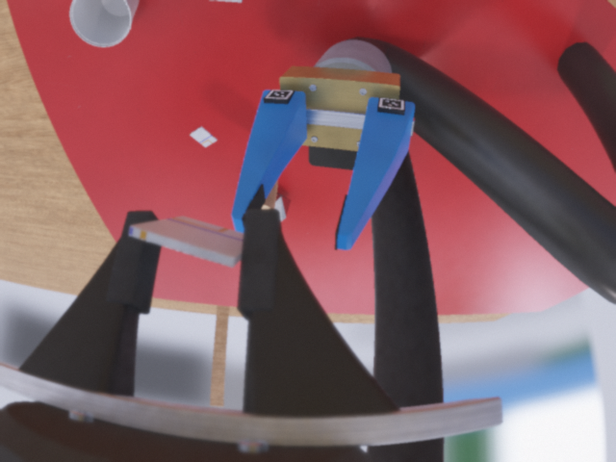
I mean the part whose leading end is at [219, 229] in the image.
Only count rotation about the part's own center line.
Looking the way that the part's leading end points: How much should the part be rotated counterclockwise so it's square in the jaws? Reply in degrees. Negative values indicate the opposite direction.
15
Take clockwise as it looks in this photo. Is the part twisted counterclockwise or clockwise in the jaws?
Clockwise
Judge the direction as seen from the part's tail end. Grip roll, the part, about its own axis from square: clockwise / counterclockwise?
Clockwise
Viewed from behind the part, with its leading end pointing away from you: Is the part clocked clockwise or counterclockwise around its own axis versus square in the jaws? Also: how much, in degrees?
15° clockwise
